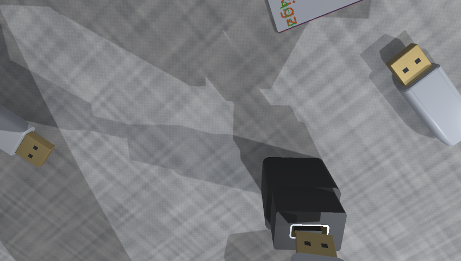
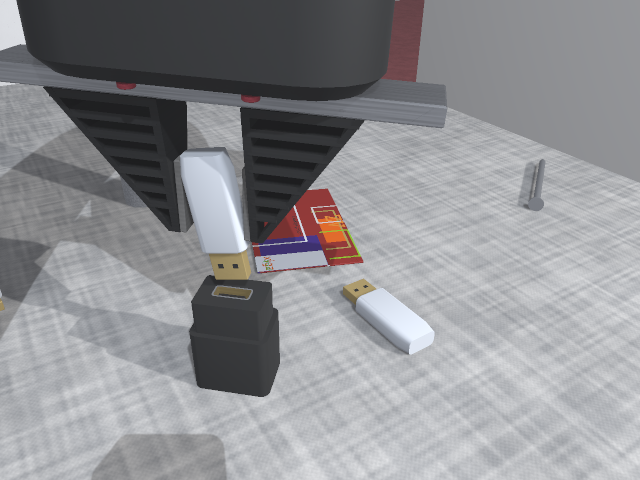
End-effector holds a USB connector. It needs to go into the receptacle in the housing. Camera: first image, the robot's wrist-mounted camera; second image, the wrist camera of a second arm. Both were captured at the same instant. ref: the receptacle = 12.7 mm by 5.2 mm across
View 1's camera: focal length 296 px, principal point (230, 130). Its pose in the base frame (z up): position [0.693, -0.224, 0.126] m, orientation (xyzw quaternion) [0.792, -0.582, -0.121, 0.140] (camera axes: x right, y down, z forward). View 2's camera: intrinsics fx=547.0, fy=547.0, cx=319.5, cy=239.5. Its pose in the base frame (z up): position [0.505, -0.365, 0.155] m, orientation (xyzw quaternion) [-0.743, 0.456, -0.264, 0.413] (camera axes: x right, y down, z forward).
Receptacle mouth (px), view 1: (309, 231)
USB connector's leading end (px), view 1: (313, 237)
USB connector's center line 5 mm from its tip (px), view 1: (315, 248)
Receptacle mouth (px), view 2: (232, 292)
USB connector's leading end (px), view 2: (233, 276)
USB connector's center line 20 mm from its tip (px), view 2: (221, 226)
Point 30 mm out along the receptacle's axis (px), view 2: (226, 217)
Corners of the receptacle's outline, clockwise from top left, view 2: (217, 286), (252, 290), (247, 299), (212, 294)
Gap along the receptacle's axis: 5.5 mm
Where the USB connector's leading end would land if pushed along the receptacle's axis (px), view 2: (234, 288)
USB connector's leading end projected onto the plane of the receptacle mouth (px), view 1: (310, 226)
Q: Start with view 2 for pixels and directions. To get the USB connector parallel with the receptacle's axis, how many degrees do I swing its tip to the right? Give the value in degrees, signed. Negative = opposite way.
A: -8
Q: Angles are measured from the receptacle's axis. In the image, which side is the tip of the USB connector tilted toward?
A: Right
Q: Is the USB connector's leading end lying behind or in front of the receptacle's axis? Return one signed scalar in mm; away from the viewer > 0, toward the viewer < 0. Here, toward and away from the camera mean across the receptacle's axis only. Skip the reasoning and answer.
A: +2.0
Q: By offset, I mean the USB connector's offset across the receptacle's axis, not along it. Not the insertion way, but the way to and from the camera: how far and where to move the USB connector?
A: 2.0 mm closer to the camera
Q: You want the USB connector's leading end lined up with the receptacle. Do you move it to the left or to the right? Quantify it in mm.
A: Left, 0.8 mm
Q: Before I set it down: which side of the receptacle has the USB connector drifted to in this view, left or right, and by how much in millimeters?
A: Right, 0.8 millimeters
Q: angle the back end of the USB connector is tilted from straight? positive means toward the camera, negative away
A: -2°
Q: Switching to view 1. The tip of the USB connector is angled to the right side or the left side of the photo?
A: It is angled to the right side.
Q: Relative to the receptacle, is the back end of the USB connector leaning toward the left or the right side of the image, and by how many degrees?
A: Toward the left side, 8 degrees
